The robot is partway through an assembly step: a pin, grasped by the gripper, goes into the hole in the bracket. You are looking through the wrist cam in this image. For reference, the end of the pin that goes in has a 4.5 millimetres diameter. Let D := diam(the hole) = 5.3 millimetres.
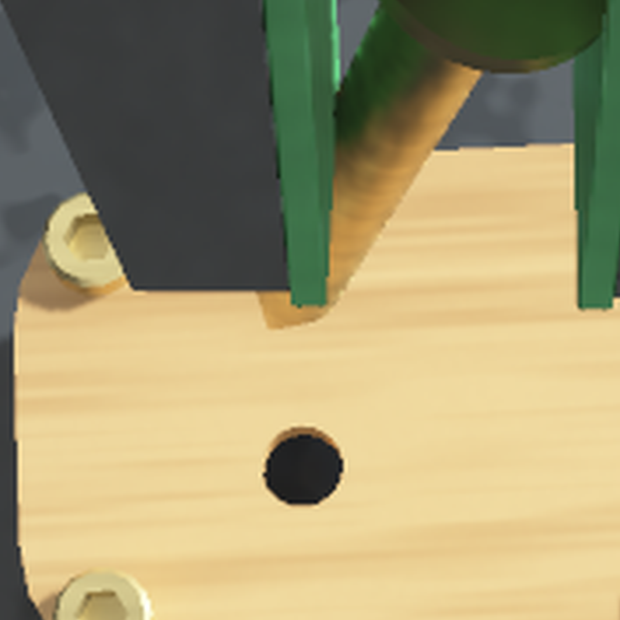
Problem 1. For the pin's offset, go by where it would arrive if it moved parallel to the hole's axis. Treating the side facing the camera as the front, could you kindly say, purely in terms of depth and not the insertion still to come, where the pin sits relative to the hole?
Behind it
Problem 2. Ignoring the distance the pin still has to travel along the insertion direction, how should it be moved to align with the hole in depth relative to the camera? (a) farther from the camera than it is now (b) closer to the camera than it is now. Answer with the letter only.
b
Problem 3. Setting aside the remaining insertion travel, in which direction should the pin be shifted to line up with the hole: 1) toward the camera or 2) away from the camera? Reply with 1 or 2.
1
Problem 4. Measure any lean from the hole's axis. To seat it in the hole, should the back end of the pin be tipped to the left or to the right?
left
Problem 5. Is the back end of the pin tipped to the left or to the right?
right
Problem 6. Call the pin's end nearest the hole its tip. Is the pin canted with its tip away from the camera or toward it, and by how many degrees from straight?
Tip away from the camera, 5.3°
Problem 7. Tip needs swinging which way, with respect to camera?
Toward the camera.
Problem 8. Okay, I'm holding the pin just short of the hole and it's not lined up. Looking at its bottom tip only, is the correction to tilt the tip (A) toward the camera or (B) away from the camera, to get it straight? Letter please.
A
